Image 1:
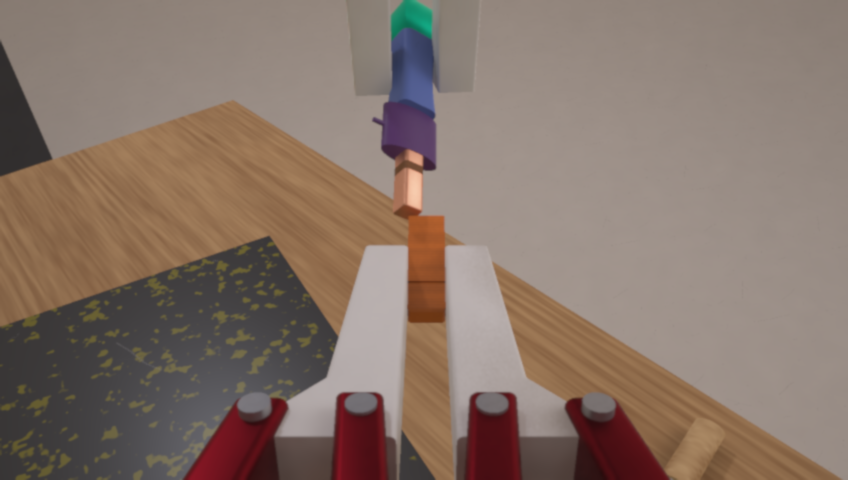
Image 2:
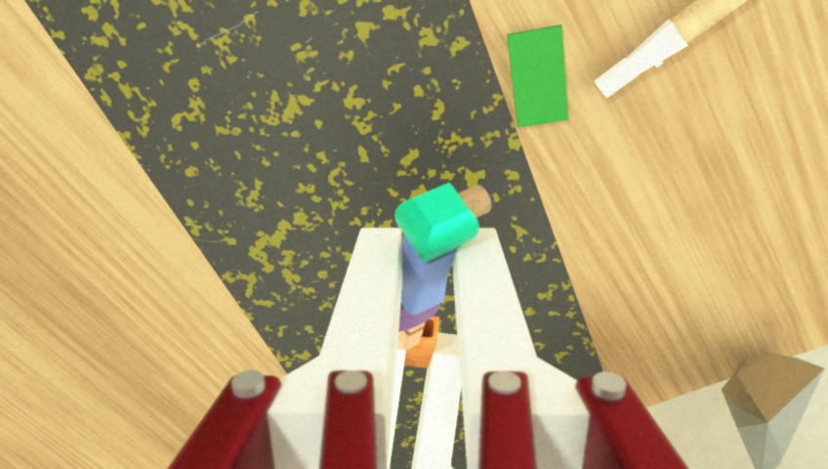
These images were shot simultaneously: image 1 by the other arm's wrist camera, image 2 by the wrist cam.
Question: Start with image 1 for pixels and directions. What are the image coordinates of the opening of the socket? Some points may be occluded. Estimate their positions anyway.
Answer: (426, 223)
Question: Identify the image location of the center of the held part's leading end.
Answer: (407, 212)
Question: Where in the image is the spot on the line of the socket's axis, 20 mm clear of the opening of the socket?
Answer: (426, 153)
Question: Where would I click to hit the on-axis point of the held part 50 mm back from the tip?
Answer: (412, 57)
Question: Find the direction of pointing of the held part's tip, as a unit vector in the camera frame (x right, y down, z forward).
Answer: [-0.01, 0.87, -0.49]
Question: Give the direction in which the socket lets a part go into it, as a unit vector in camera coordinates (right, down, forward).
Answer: [0.00, 0.89, -0.45]
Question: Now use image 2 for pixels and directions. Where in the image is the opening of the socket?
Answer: (423, 327)
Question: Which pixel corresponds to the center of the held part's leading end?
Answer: (407, 339)
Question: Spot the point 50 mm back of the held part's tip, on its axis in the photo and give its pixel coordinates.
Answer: (429, 250)
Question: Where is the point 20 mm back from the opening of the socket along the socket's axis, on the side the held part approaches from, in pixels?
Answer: (431, 300)
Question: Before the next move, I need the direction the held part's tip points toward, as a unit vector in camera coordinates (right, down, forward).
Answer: [-0.11, 0.54, 0.84]
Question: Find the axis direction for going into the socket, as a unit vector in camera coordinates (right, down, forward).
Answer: [-0.10, 0.49, 0.86]
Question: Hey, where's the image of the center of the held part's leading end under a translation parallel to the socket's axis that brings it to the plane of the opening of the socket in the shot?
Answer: (407, 339)
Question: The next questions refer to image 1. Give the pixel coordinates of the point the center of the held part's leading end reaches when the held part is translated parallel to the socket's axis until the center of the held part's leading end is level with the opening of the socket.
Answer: (407, 214)
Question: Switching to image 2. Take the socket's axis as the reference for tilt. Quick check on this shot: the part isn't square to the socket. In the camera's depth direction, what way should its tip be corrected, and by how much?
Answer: Away from the camera, 3°
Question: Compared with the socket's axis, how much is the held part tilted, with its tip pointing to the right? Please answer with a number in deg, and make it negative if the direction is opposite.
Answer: 0
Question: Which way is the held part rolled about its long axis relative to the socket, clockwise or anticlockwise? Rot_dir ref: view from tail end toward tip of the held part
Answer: Anticlockwise
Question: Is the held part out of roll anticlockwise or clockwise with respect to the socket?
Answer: Anticlockwise
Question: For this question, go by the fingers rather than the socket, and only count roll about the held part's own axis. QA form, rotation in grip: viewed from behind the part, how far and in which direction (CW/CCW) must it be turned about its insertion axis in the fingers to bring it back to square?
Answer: 32° CW
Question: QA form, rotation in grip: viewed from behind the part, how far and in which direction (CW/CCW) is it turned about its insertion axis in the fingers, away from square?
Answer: 32° CCW
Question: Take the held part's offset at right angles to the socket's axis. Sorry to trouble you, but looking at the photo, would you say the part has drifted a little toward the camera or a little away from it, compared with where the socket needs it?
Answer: toward
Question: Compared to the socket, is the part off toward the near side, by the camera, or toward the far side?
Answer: Toward the near side, 5.0 mm.
